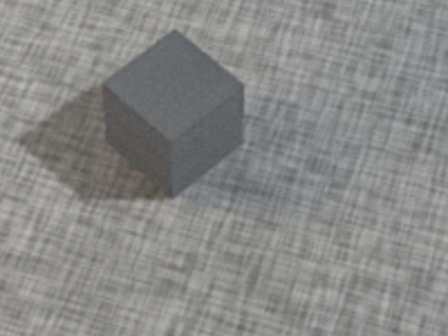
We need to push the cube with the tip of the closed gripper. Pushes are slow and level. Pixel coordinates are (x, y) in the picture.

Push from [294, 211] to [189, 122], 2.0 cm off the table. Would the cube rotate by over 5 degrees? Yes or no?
No
